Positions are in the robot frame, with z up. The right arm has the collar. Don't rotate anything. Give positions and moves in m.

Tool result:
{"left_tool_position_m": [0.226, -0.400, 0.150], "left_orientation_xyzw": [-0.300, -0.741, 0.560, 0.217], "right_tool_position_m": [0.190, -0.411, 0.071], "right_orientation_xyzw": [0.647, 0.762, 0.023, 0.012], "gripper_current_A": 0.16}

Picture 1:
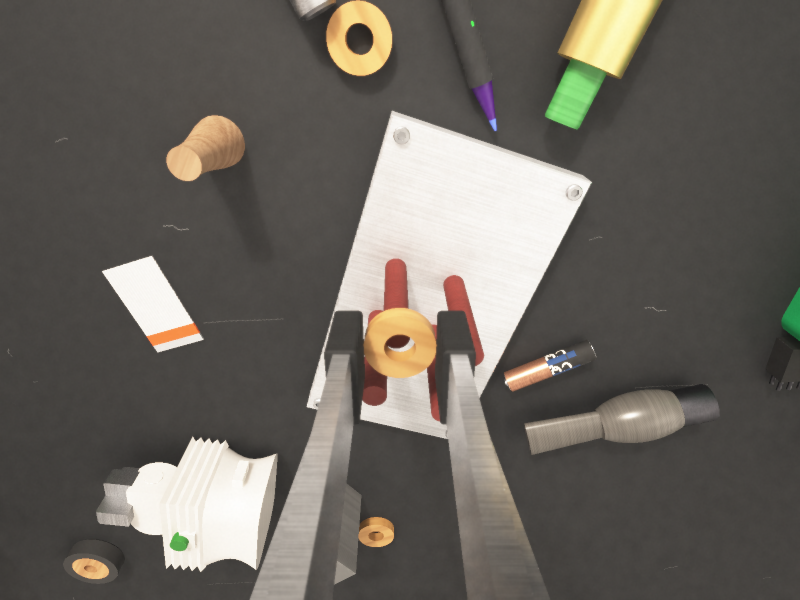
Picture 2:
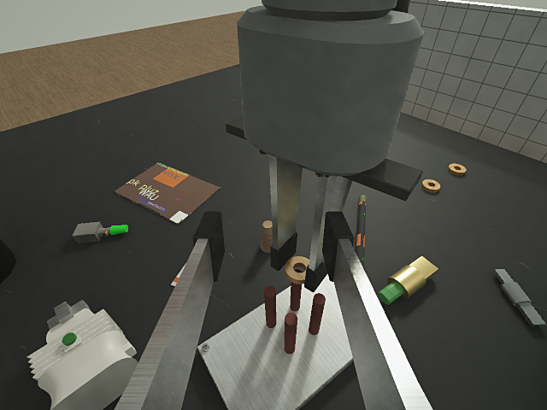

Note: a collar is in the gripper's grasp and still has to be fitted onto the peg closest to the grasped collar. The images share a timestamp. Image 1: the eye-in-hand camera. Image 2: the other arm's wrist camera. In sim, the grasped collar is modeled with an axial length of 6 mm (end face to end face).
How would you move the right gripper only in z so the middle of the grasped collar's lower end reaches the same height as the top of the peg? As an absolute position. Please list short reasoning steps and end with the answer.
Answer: Now at [0.190, -0.411, 0.071]
Move by [0.000, 0.000, -0.002]
x: 0.190 + 0.000 = 0.190
y: -0.411 + 0.000 = -0.411
z: 0.071 - 0.002 = 0.069
Final answer: [0.190, -0.411, 0.069]
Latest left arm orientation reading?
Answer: [-0.300, -0.741, 0.560, 0.217]
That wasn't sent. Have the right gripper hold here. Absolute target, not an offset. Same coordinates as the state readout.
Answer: [0.190, -0.411, 0.071]
